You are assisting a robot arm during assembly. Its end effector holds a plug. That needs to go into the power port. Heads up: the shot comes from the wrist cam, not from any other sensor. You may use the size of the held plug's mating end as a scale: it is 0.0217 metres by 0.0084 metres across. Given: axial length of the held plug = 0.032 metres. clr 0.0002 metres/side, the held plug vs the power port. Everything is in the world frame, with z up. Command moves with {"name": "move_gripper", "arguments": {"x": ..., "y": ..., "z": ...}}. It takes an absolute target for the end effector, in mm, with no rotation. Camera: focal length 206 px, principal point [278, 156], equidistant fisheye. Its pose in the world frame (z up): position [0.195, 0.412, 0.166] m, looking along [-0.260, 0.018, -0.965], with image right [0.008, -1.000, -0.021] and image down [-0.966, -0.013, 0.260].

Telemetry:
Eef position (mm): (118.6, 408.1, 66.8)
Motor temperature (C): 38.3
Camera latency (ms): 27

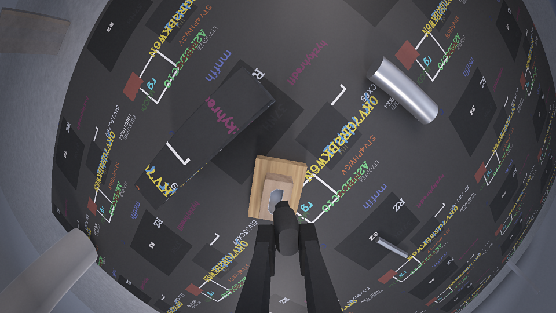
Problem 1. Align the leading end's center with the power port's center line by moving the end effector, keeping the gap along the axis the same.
{"name": "move_gripper", "arguments": {"x": 118.5, "y": 413.0, "z": 66.8}}

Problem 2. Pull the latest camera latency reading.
27 ms

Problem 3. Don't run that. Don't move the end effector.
{"name": "move_gripper", "arguments": {"x": 118.6, "y": 408.1, "z": 66.8}}
